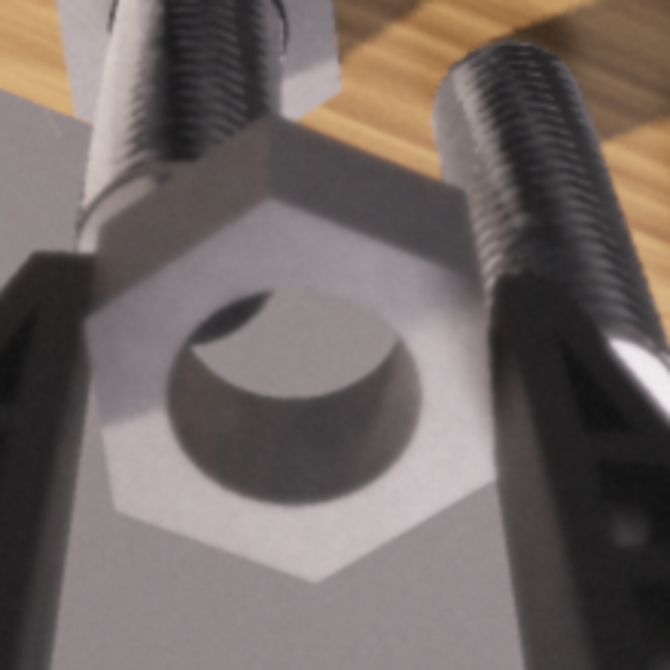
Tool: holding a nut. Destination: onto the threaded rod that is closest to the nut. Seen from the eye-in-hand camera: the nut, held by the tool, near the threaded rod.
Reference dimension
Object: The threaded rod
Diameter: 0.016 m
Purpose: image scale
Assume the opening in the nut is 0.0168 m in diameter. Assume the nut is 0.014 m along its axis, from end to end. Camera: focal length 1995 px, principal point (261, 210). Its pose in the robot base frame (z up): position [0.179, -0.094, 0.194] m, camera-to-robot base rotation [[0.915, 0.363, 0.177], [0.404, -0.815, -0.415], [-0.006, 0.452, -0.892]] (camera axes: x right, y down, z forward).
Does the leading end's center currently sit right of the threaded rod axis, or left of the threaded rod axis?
right
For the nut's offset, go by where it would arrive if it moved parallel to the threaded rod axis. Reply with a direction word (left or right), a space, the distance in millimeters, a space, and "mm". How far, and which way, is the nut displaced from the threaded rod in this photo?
right 8.4 mm
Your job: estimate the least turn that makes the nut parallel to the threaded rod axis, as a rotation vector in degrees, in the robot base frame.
[0, 0, 0]
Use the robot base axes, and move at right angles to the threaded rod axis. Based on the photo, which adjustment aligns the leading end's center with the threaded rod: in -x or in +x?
-x
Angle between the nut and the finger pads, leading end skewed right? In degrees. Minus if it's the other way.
0.0
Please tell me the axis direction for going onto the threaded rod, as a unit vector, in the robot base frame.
[0.00, 0.00, -1.00]
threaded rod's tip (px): (176, 261)
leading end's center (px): (292, 298)
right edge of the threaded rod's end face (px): (275, 265)
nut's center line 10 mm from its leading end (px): (293, 371)
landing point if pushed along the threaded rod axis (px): (291, 265)
